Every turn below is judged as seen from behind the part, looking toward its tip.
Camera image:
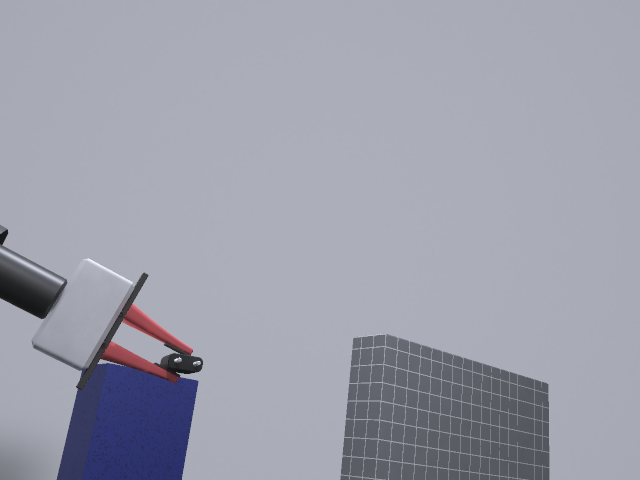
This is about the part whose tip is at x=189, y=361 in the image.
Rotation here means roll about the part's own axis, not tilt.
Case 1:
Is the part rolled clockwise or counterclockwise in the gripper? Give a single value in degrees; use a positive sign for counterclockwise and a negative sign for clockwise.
-17

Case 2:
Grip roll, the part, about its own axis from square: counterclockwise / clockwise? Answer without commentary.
clockwise
